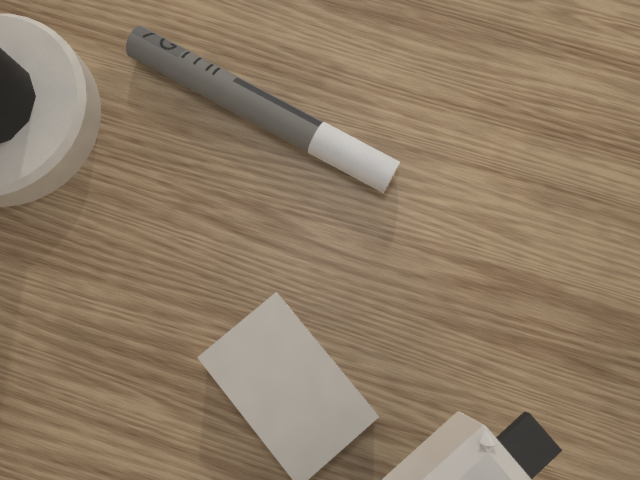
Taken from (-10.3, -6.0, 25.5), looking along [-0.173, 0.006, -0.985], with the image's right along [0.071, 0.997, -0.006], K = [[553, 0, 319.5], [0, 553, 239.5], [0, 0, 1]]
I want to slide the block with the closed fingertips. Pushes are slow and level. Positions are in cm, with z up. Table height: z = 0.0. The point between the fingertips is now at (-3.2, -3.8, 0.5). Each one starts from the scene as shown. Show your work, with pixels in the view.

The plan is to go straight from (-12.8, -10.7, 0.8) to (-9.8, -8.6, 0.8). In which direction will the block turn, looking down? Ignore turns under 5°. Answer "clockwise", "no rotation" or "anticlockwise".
Center of mass: (288, 384)
Path: (213, 289) to (265, 353)
The line of the push goes through the center of mass.
That leaves almost no lever to turn it.
Answer: no rotation

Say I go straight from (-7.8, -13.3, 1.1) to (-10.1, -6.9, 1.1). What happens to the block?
Center of mass: (288, 384)
Path: (156, 410) to (301, 344)
Looking along the push, its line passes 1.3 cm left of the center of mass.
Pushing on the left turns it clockwise.
Answer: It slides, and turns clockwise by about 55° (seen from above).

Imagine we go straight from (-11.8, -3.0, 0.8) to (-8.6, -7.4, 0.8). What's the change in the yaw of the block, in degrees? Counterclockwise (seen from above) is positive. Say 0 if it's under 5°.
Center of mass: (288, 384)
Path: (388, 299) to (293, 380)
The line of the push goes through the center of mass.
That leaves almost no lever to turn it.
Answer: 0

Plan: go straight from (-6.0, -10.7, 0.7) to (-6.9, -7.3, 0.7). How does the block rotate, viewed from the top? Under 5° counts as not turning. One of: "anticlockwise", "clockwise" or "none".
Center of mass: (288, 384)
Path: (220, 449) to (299, 420)
Looking along the push, its line passes 1.6 cm right of the center of mass.
Pushing on the right turns it counterclockwise.
Answer: anticlockwise
